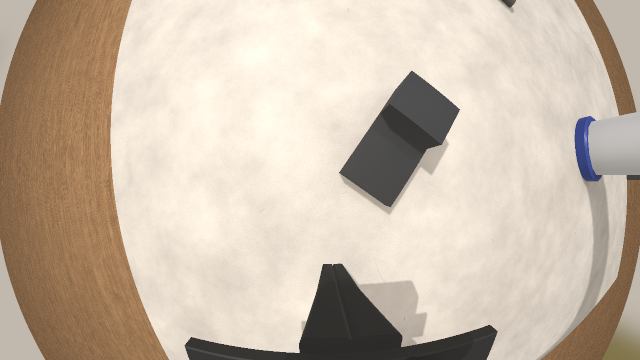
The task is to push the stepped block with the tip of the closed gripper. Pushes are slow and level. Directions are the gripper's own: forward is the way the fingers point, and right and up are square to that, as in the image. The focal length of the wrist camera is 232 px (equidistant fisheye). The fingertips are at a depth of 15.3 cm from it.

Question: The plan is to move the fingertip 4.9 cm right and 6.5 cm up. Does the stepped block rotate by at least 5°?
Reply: Yes

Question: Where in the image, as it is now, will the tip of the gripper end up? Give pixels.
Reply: (403, 177)

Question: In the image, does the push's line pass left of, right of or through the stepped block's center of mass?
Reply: Right of it
